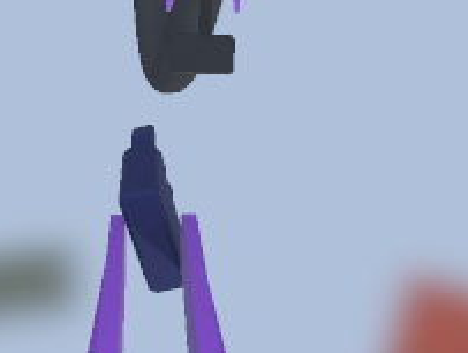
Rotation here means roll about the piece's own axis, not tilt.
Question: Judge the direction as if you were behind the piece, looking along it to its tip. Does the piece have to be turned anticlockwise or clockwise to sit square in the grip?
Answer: clockwise

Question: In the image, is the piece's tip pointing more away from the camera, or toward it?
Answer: away
